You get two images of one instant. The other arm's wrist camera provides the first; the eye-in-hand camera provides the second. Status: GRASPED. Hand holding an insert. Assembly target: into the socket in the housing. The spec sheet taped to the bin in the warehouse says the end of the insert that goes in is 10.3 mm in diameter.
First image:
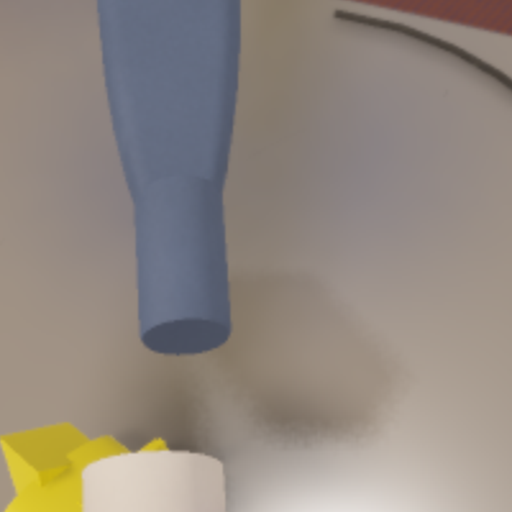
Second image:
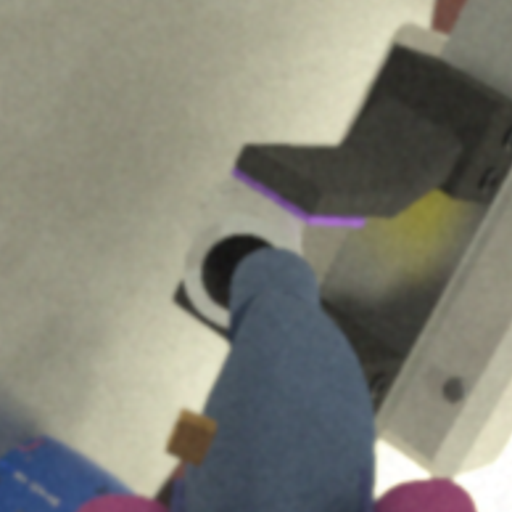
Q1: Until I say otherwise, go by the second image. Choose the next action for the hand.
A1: Move the insert 4.0 mm left and 3.1 mm away from the camera. Then guide it straight in.
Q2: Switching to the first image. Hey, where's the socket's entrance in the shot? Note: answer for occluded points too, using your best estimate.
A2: (152, 471)
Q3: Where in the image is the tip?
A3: (185, 337)
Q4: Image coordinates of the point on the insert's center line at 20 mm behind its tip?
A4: (177, 179)
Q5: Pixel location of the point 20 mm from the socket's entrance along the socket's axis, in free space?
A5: (144, 305)
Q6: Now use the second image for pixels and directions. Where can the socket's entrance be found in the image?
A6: (243, 273)
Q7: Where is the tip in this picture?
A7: (274, 287)
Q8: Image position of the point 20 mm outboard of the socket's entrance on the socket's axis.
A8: (239, 326)
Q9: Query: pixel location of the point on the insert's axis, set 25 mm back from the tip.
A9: (275, 363)
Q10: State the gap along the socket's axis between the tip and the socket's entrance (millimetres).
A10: 14.6
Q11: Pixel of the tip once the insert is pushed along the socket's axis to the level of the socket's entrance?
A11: (274, 251)
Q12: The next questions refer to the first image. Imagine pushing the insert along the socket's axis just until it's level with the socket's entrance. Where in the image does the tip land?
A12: (193, 463)
